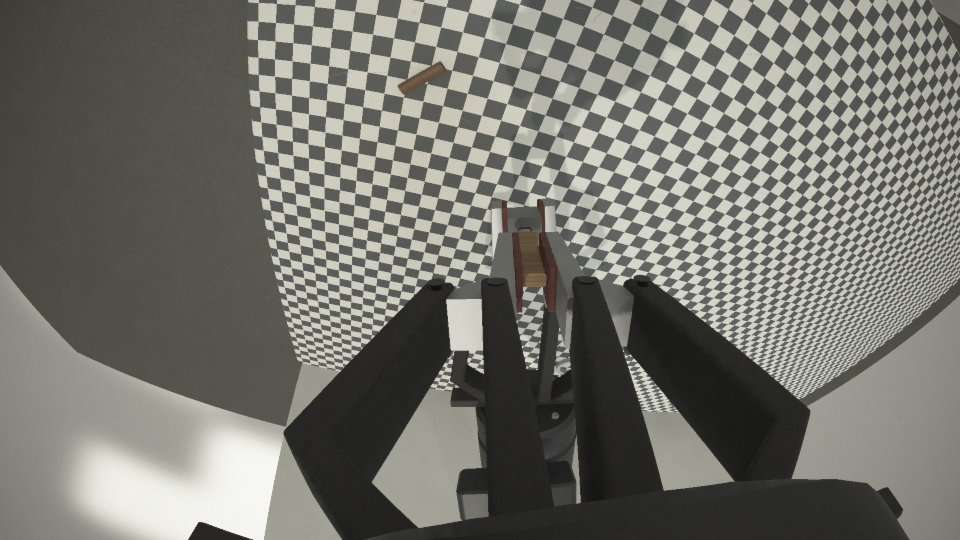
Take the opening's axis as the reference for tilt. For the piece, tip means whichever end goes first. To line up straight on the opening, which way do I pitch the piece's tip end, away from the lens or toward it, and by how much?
Toward the lens, 2°

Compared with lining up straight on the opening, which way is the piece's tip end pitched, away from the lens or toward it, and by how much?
Away from the lens, 2°

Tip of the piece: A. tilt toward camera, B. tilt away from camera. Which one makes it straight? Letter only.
A
